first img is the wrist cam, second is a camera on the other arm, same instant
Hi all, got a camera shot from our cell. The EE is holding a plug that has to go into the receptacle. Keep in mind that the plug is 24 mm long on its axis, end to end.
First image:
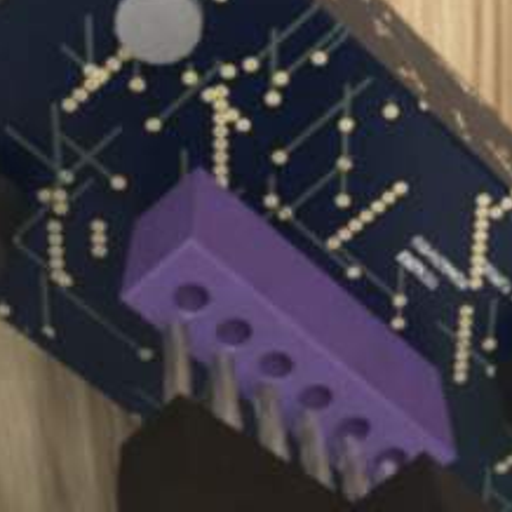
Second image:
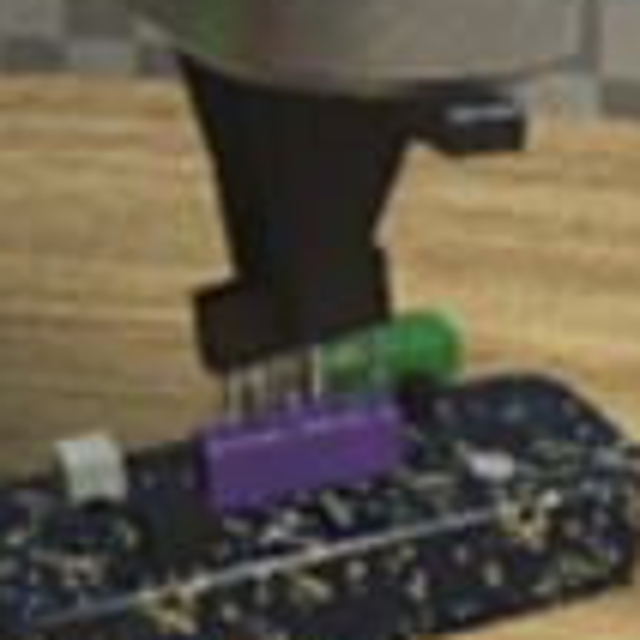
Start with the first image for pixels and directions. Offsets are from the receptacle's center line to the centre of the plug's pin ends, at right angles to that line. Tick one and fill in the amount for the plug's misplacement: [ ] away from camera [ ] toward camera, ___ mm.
Toward camera, 0.9 mm

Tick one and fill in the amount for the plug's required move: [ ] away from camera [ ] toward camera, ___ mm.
Away from camera, 0.9 mm

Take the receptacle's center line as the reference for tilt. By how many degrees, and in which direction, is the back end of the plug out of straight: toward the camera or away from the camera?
2°, away from the camera

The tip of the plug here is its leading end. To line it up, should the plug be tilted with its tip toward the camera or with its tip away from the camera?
Tilt it 2° with its tip away from the camera.

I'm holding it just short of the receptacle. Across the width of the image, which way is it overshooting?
To the left.

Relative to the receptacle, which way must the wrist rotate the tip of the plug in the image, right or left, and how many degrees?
Right, 6 degrees
